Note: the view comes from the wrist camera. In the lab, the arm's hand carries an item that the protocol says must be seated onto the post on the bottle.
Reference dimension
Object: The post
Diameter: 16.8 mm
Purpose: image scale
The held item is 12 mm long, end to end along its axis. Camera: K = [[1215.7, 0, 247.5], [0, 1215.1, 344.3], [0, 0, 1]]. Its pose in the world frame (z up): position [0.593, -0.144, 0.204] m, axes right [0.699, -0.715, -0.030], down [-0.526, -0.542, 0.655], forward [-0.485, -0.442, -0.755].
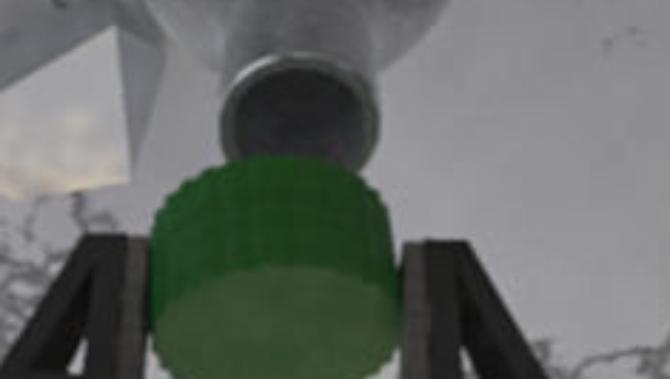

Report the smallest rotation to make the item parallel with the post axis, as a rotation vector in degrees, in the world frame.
[-14, 8, 0]
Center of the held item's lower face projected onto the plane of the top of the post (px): (272,176)
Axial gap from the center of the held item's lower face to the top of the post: 10.4 mm
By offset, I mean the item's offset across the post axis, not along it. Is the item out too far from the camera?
Yes
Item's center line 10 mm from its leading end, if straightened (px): (268,299)
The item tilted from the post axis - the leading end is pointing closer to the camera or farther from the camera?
Closer
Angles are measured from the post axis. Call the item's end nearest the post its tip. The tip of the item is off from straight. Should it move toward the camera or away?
away
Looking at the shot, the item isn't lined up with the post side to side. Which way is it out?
Left
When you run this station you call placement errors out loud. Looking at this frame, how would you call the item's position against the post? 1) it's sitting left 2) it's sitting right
1
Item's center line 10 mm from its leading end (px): (276,319)
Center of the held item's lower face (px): (270,235)
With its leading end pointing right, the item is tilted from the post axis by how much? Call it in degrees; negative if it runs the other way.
-4.2
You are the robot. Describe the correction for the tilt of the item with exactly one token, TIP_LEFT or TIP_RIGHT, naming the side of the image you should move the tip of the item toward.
TIP_RIGHT
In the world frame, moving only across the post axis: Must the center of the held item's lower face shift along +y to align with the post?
Yes
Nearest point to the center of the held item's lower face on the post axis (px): (298,187)
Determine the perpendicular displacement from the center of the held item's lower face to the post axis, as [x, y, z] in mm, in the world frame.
[5.9, 2.1, 0.0]
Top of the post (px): (298,129)
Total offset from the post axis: 6.2 mm
